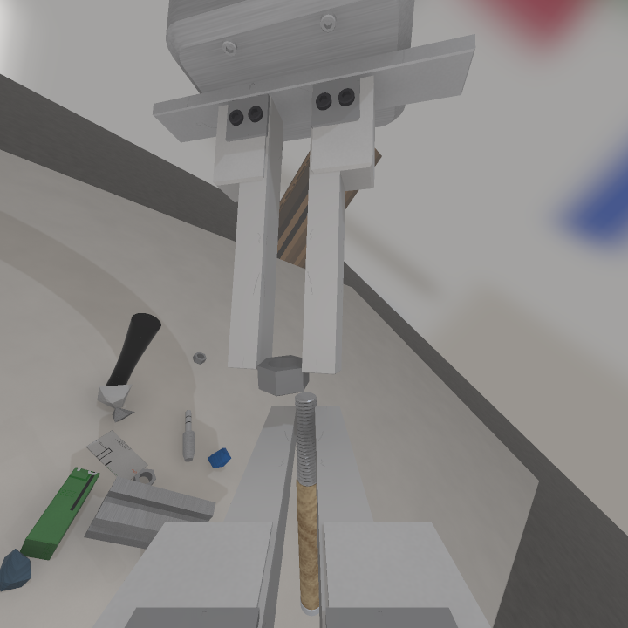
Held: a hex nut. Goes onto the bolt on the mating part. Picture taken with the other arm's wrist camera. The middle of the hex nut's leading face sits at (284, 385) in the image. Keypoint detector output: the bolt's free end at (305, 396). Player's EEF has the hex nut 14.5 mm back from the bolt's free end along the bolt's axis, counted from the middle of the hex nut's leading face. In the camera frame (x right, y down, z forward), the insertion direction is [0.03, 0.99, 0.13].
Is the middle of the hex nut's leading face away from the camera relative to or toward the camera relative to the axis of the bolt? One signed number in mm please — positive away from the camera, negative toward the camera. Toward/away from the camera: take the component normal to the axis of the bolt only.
-21.6

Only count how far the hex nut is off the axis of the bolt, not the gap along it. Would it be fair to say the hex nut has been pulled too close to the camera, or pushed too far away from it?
pulled

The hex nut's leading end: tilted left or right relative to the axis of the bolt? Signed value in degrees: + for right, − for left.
0
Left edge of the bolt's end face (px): (294, 397)
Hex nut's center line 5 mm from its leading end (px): (284, 372)
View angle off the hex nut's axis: 68°
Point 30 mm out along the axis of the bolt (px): (303, 329)
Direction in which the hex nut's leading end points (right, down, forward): [0.03, 0.99, 0.13]
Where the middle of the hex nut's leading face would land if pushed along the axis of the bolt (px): (286, 423)
